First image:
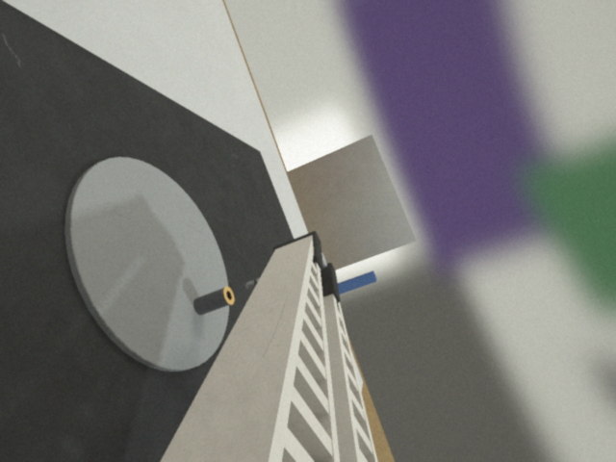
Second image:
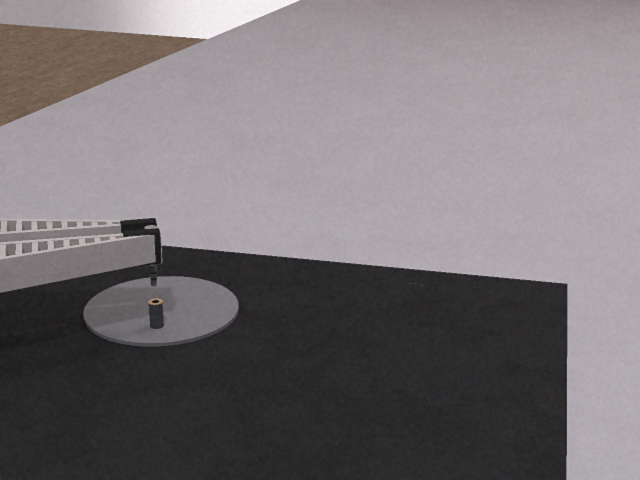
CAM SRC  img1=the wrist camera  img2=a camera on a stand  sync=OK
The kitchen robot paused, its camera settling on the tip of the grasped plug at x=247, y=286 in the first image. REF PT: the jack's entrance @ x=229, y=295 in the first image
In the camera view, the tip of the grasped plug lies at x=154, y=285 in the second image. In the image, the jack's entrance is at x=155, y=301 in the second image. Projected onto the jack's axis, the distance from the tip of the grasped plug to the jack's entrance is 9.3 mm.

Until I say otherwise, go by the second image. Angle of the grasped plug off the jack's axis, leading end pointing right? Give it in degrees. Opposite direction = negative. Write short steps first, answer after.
Leading end at x=154, y=285
30 mm back along its center line: x=151, y=234
If it were straight, that would be at x=151, y=235
The difference has a component of 0.3 px right
At about 1.88 px/mm, that's 0.3 / 1.88 = 0.2 mm
Its rear end leans asin(0.2 / 30) = 0° that way
So: 0
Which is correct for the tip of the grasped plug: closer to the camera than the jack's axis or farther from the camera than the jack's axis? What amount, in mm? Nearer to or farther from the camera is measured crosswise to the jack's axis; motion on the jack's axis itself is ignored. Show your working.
The second image: leading end at x=154, y=285, jack at x=155, y=301
The first image: leading end at x=247, y=286, jack at x=229, y=295
Let g be the gap along the axis, d the offset away from the second image's camera, and s the offset to the right in the second image
s ≈ -0.3 mm
In the second image it looks 8.8 mm out along the axis: 0.91 g + 0.42 d = 8.8
In the first image it looks -0.7 mm across the axis (down is positive): -0.89 d - 0.46 s = -0.7
Solving: g = 9.2 mm, d = 0.9 mm
So: Farther, 0.9 mm
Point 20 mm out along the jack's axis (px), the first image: x=271, y=279
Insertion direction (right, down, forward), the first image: [-0.91, 0.36, 0.19]
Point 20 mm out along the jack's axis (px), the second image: x=153, y=268
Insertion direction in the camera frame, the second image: [-0.01, 0.93, 0.37]
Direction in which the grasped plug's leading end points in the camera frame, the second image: [-0.01, 0.93, 0.37]
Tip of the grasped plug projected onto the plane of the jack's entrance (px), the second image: x=154, y=301
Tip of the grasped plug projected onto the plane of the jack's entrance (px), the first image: x=227, y=294
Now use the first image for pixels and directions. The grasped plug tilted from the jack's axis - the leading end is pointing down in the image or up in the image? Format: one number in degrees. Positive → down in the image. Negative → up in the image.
0
